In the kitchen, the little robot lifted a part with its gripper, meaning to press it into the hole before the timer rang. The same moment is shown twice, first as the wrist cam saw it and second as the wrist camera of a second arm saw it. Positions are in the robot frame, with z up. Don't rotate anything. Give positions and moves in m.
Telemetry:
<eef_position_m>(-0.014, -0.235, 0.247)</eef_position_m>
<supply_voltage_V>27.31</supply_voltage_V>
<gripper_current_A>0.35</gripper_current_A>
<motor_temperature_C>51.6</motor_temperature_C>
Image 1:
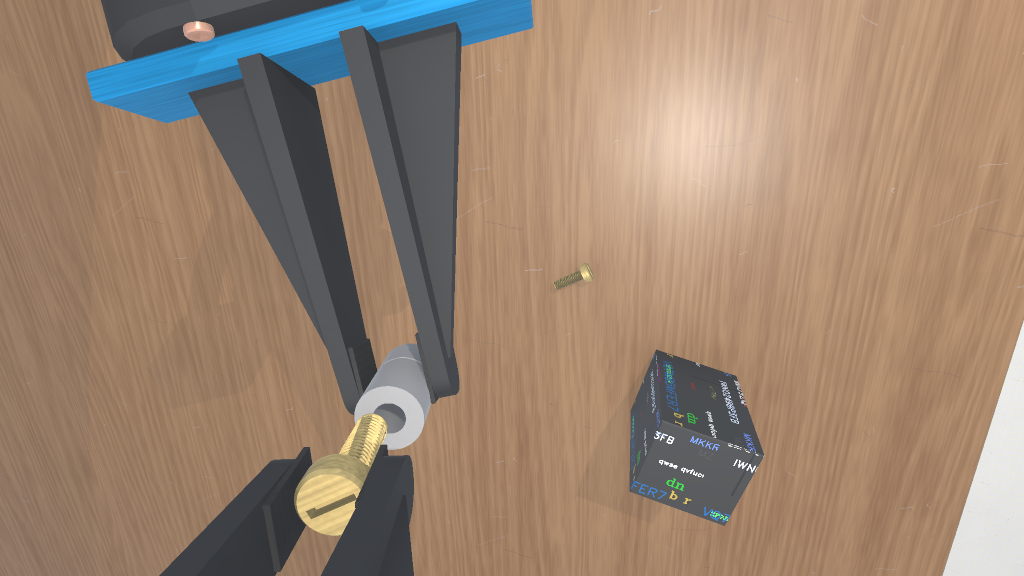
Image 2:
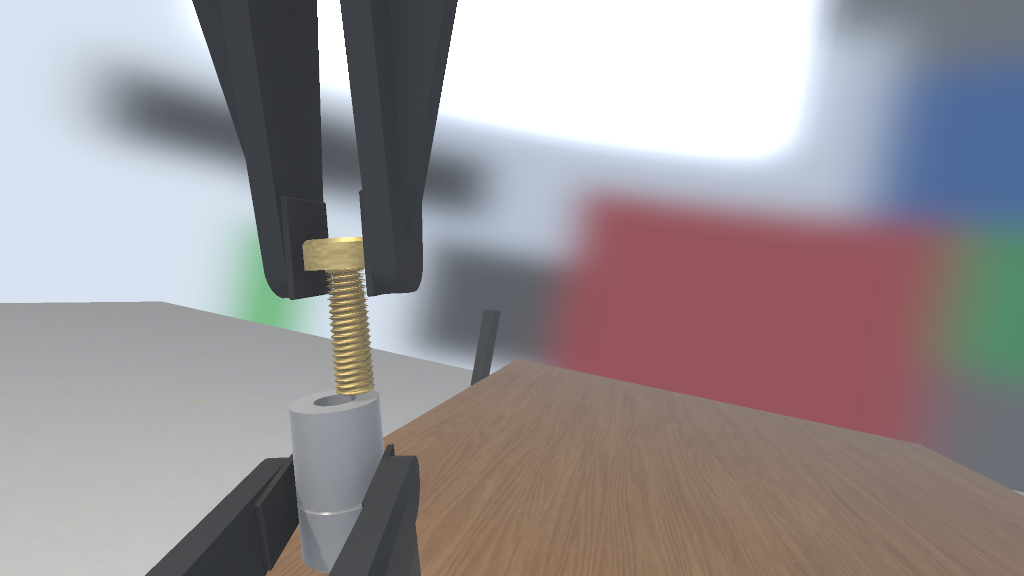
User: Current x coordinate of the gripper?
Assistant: -0.014 m
